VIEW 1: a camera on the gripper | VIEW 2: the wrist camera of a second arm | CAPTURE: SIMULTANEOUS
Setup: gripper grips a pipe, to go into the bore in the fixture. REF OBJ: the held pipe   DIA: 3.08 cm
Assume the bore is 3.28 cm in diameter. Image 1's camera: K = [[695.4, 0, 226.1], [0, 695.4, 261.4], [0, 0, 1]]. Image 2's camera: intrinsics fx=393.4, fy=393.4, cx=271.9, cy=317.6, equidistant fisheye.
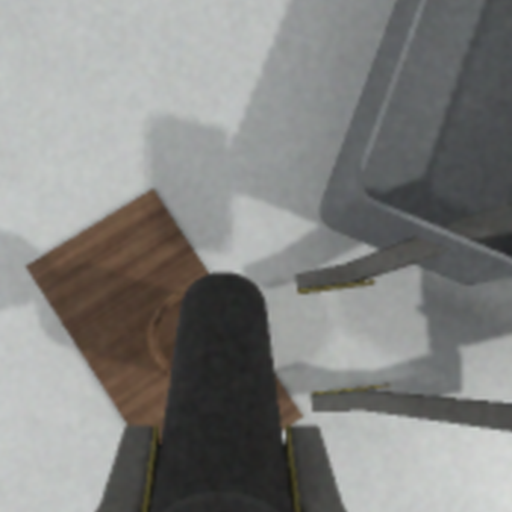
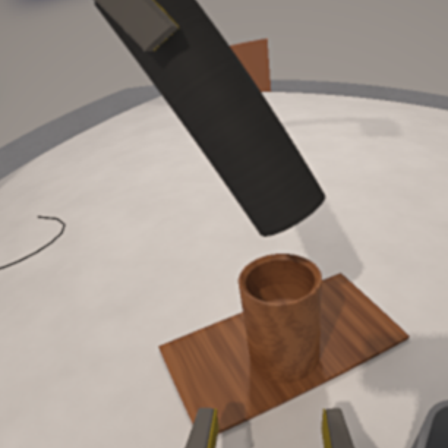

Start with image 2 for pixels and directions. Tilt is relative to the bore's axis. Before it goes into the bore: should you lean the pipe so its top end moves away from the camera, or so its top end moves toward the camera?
toward
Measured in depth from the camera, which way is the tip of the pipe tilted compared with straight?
Toward the camera
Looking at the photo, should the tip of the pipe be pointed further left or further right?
It should be pointed further left.
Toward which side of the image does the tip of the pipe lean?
Right
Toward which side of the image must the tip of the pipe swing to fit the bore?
Left
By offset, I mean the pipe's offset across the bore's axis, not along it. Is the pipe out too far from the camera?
No
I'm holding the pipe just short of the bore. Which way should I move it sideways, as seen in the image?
Left.
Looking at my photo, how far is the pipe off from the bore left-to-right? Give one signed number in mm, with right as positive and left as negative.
+6.5 mm
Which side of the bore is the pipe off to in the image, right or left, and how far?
Right, 6.5 mm
